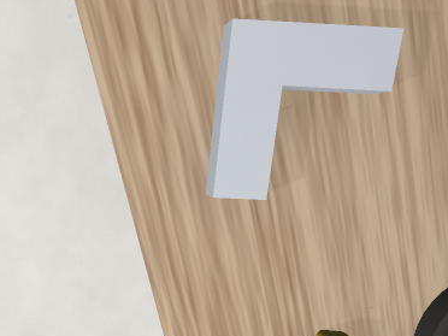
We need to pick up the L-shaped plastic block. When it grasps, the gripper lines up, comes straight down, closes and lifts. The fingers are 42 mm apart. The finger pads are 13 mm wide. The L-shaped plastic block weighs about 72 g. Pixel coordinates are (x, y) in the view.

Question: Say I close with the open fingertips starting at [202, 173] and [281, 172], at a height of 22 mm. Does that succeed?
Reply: No
